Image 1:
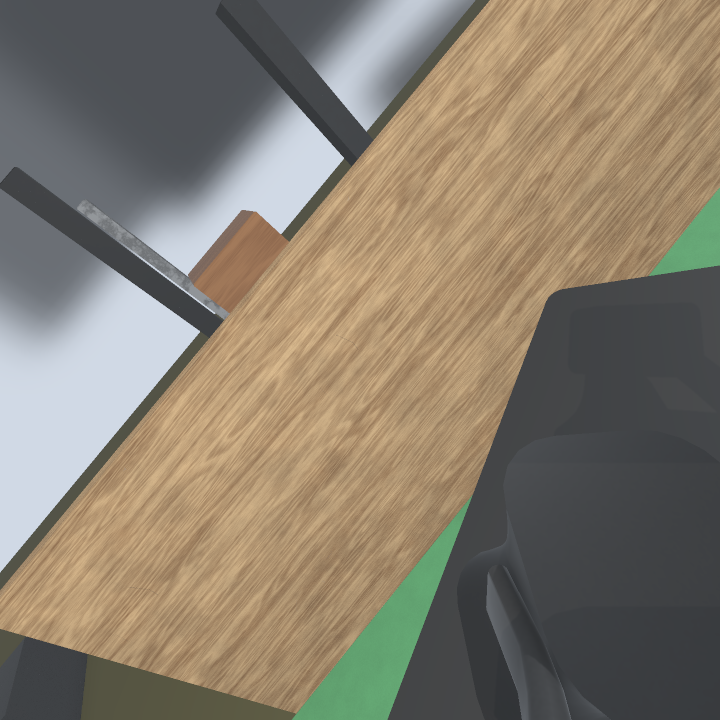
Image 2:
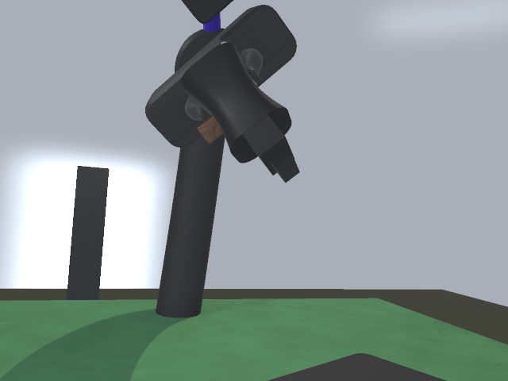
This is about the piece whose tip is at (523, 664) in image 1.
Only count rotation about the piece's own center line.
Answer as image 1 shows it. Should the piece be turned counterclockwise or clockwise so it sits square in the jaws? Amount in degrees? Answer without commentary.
5 deg clockwise
